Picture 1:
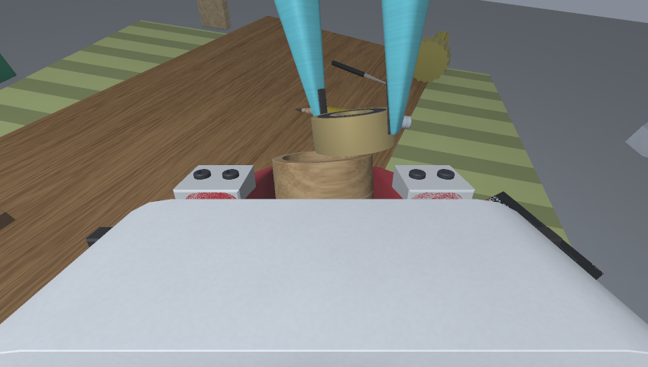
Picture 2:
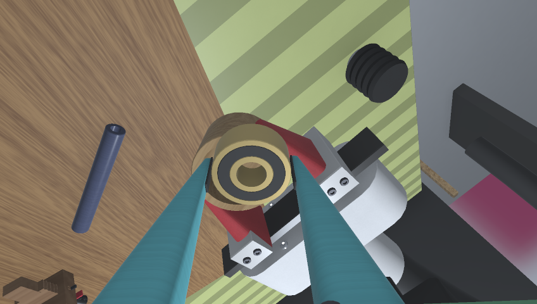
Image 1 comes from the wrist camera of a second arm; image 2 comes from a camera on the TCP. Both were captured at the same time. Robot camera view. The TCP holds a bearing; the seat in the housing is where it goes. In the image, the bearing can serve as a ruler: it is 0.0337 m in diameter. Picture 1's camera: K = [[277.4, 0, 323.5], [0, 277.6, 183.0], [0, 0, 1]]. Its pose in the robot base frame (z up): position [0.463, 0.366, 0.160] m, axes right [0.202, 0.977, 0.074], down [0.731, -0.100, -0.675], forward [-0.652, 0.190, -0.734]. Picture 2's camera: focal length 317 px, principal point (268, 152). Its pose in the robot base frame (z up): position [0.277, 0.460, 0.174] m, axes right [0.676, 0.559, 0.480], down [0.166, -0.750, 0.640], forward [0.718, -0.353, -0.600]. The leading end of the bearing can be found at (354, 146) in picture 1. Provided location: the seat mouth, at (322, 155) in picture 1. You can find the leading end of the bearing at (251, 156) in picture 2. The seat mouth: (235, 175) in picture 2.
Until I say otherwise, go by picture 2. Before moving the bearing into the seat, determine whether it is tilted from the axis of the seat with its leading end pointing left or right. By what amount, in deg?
Left, 3 degrees
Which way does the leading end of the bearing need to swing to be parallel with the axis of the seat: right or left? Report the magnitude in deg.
Right, 3 degrees
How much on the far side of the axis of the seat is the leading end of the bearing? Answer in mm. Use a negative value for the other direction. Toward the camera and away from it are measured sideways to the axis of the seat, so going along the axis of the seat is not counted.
-12.4
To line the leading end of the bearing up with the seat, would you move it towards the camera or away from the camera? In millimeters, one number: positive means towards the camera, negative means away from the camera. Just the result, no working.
-12.4
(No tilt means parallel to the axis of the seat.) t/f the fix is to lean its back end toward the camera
true
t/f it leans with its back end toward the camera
false
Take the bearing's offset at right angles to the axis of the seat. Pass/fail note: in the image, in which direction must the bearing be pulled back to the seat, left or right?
Left
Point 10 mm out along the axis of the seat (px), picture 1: (320, 131)
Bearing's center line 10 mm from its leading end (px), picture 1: (352, 122)
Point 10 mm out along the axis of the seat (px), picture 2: (233, 185)
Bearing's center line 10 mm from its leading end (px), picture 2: (251, 169)
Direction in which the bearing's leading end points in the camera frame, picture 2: [-0.03, -0.52, 0.85]
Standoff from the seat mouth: 2.8 mm
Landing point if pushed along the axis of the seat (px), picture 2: (252, 154)
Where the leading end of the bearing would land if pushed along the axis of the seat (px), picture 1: (354, 152)
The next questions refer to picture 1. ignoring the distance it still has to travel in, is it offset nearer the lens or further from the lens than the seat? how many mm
further from the lens, 2.8 mm
